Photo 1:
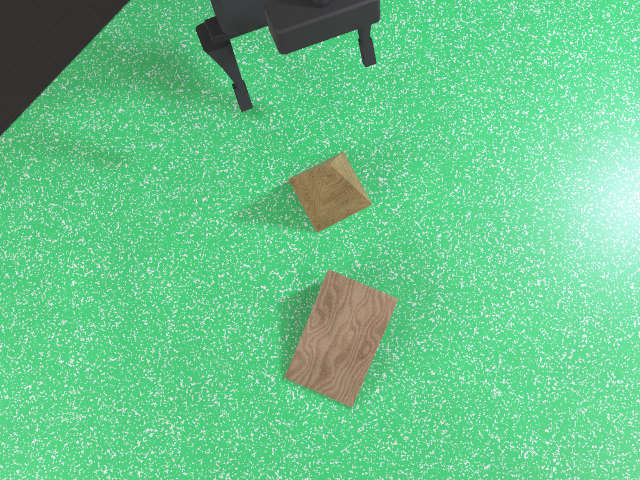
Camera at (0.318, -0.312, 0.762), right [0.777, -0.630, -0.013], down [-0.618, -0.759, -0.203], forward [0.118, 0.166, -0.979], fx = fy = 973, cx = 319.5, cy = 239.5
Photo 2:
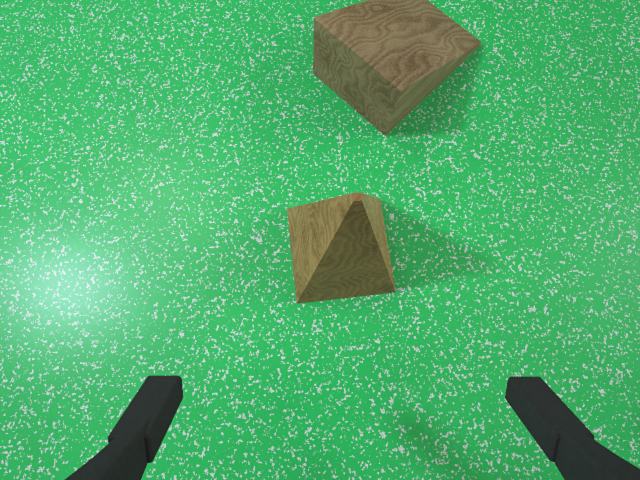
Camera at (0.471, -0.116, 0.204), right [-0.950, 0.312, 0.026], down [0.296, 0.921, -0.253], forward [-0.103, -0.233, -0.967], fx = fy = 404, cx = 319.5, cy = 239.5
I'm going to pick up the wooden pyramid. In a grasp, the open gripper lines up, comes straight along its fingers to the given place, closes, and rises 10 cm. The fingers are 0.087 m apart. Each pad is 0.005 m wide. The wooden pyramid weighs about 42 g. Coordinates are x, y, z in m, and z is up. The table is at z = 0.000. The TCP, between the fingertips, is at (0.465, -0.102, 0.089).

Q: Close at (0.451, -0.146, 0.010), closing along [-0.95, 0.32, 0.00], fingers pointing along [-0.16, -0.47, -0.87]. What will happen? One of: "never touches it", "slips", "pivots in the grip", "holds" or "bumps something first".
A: holds
